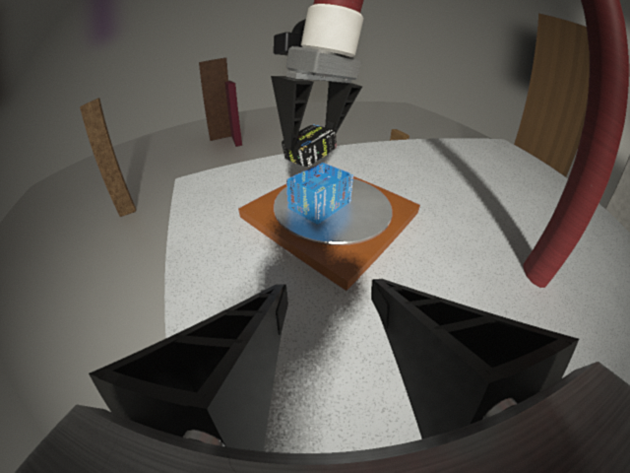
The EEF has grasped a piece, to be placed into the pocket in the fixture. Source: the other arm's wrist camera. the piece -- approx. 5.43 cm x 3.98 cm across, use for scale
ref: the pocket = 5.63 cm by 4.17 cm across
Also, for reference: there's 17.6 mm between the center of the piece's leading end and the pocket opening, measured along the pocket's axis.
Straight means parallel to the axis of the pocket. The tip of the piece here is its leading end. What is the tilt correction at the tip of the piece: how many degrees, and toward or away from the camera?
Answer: 8° toward the camera

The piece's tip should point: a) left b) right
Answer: a

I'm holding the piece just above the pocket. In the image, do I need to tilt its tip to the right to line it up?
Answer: No

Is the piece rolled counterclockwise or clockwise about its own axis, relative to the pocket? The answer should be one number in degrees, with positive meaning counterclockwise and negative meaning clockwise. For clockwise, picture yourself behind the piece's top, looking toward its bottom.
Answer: 0

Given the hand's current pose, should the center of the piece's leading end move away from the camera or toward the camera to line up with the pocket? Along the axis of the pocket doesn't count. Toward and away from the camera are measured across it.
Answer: toward

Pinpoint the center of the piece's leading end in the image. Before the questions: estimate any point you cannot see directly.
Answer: (311, 152)

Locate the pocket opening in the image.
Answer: (320, 176)

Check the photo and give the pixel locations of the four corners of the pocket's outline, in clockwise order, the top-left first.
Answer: (288, 179), (322, 163), (351, 173), (317, 192)

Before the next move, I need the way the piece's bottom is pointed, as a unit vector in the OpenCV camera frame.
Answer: [0.12, 0.64, 0.75]

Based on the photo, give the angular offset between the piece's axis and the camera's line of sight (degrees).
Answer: 61

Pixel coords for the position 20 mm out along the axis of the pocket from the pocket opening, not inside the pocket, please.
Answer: (321, 159)

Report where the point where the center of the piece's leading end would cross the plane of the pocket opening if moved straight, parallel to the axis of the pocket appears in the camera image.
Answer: (311, 165)
